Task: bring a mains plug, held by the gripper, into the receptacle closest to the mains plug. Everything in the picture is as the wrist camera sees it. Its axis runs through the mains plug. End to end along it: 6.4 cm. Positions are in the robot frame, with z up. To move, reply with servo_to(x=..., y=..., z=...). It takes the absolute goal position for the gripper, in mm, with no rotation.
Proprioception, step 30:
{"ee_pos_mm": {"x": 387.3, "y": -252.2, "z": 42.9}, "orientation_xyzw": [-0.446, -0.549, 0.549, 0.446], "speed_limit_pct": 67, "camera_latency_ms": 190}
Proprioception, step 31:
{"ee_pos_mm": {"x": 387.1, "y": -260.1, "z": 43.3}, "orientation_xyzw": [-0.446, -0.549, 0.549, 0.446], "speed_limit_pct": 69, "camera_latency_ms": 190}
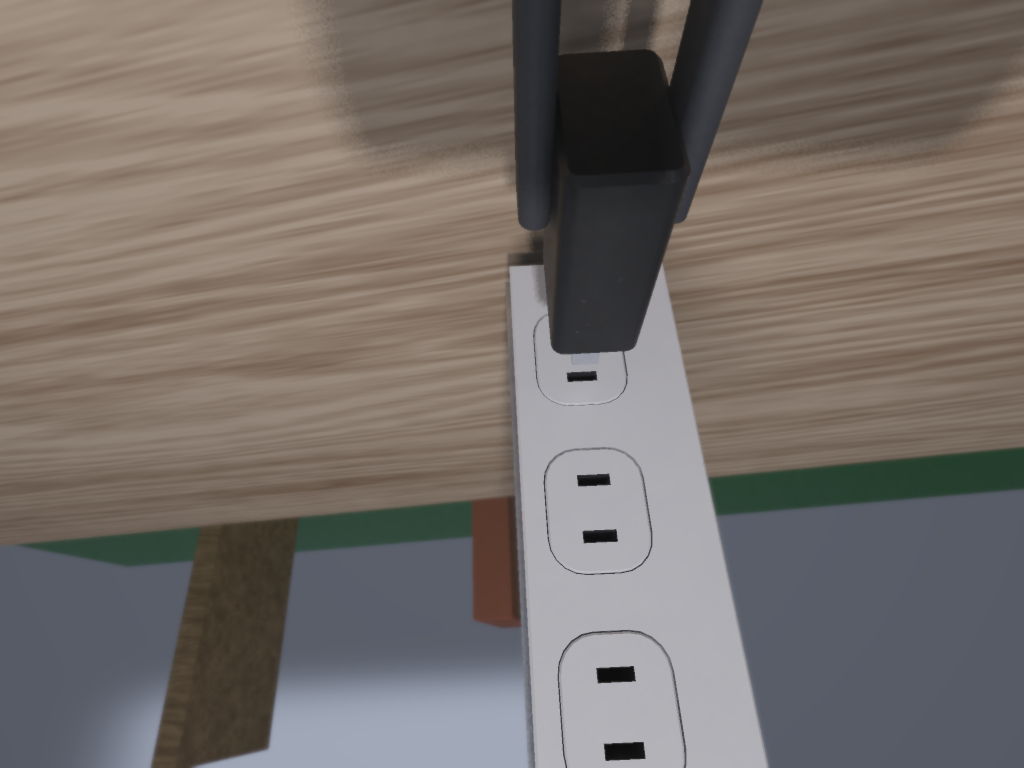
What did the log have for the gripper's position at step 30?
{"x": 387.3, "y": -252.2, "z": 42.9}
